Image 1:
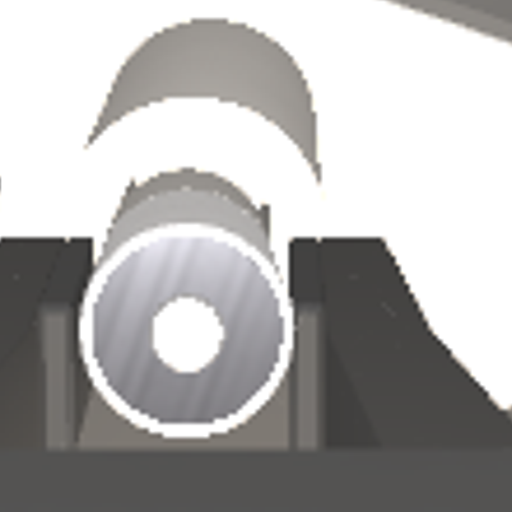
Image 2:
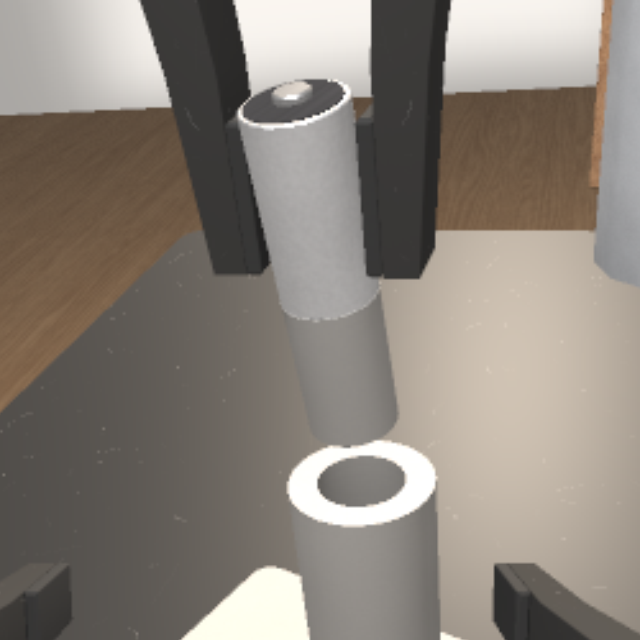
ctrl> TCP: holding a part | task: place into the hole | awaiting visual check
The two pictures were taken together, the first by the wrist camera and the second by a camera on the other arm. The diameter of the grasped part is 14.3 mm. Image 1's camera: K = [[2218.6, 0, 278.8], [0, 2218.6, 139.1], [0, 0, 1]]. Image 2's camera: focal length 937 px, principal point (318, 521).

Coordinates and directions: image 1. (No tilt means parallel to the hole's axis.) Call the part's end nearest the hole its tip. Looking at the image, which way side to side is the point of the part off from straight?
Left

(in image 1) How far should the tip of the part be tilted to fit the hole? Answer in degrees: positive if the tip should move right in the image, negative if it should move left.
+2°

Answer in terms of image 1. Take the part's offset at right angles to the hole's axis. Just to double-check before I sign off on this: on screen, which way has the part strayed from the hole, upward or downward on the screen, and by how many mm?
Upward, 1.2 mm

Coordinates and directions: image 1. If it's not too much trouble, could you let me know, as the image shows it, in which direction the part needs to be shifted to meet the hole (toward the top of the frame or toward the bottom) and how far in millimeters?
Toward the bottom of the frame, 1.2 mm

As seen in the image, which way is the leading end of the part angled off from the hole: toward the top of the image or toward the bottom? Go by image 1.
bottom

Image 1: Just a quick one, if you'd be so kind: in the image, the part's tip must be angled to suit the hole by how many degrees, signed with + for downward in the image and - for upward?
-8°
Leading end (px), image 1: (187, 248)
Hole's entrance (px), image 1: (193, 228)
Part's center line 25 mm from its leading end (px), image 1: (187, 283)
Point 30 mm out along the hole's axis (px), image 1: (179, 314)
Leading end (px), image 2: (354, 419)
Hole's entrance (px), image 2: (361, 480)
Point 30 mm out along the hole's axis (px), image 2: (346, 315)
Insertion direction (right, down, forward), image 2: [0.10, 0.79, 0.60]
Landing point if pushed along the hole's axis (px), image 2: (360, 484)
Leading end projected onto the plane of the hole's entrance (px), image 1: (192, 215)

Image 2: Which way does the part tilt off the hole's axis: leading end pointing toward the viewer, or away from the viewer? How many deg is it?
Away, 7°

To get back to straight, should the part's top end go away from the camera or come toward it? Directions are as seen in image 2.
Away
